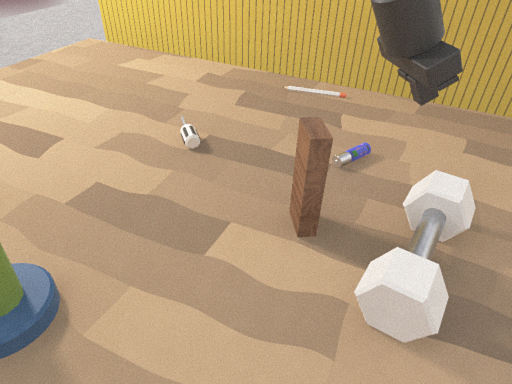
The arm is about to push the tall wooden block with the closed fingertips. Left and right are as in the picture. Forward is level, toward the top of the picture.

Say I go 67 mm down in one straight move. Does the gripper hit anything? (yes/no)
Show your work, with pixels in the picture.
Path of the gripper's tip: (426, 99) to (410, 148)
Height above the table: 118 mm to 51 mm
Nothing is in the way.
Answer: no
